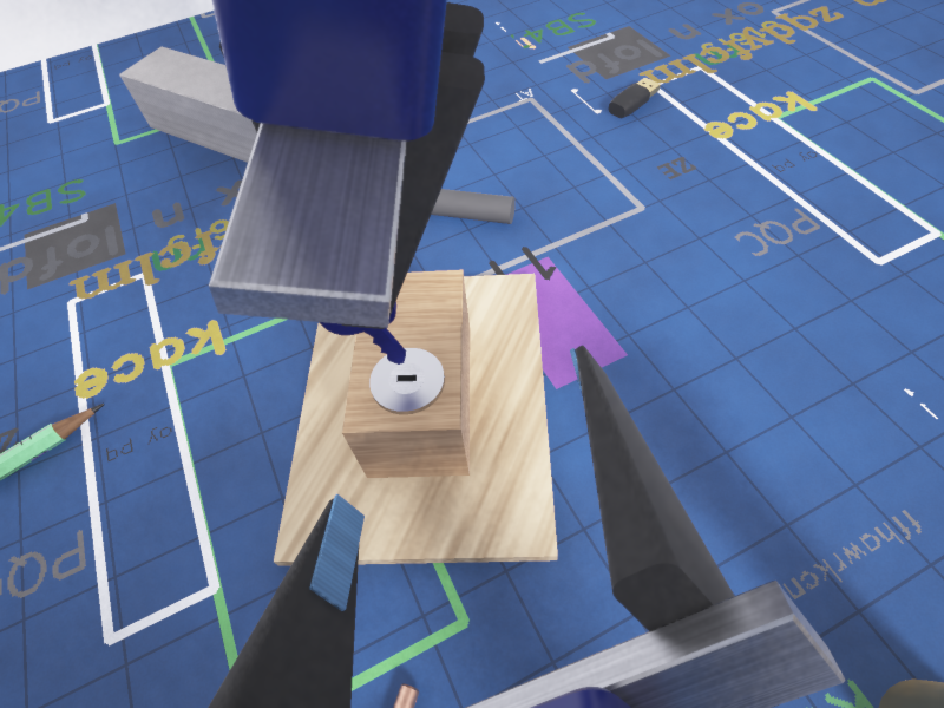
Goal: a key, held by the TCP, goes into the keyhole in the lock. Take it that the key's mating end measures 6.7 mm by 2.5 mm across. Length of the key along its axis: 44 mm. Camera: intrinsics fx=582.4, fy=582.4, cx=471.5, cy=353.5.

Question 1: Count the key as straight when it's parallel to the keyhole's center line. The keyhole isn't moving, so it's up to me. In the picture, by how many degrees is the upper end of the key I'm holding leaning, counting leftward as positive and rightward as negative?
18°
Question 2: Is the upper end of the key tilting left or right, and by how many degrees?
Left, 18 degrees
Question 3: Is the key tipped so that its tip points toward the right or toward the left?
Its tip points toward the right.
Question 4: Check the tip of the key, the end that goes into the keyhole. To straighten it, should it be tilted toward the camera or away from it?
Away from it
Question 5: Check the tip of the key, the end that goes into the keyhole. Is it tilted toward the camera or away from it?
Toward the camera
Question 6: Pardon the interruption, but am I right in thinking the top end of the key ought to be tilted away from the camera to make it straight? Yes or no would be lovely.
No
